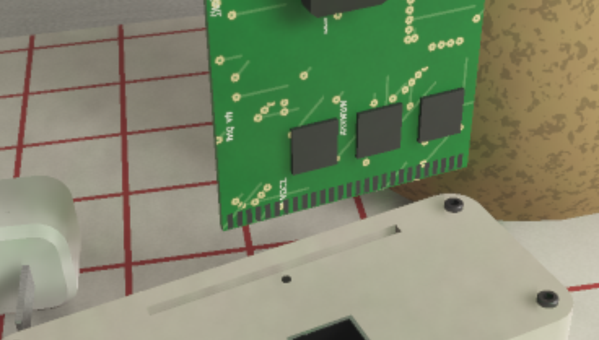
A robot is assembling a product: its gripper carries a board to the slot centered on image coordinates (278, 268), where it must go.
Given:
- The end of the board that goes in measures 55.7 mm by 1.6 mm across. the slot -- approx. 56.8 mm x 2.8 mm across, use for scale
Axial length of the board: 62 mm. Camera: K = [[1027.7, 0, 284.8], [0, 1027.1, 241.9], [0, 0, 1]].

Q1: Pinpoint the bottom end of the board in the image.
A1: x=348, y=196

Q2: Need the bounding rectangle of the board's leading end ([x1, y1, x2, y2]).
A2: [224, 164, 463, 231]

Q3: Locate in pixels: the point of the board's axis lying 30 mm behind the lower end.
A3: x=350, y=66

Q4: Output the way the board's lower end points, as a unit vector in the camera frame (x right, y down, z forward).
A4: [0.02, 0.79, 0.61]

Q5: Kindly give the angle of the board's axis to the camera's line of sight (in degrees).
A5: 55°

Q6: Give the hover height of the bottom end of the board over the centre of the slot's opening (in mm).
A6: 10.7 mm

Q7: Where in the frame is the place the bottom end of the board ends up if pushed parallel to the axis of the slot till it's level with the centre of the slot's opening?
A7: x=348, y=237

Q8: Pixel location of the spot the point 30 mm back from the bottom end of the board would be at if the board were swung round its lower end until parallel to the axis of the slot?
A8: x=345, y=68

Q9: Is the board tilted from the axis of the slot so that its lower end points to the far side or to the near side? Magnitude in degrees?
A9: near side, 1°

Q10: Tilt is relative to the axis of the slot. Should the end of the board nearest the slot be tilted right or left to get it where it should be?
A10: right

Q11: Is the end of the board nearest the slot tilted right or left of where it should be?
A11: left

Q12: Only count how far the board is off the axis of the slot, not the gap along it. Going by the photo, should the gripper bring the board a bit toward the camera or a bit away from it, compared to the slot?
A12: A bit toward the camera, 9.2 mm.

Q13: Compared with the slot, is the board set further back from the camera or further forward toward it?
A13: Further back

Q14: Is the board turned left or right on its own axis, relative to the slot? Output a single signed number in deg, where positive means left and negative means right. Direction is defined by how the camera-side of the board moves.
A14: 1
